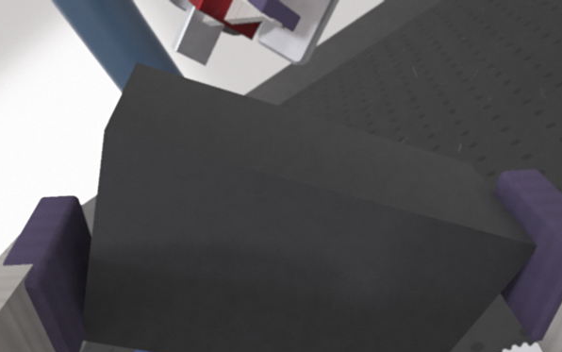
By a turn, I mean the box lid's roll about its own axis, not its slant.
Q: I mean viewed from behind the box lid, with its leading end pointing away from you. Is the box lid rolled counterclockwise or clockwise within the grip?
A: clockwise
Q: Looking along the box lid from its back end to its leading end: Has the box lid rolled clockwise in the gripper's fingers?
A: yes
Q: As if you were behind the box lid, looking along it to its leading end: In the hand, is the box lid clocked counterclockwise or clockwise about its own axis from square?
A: clockwise
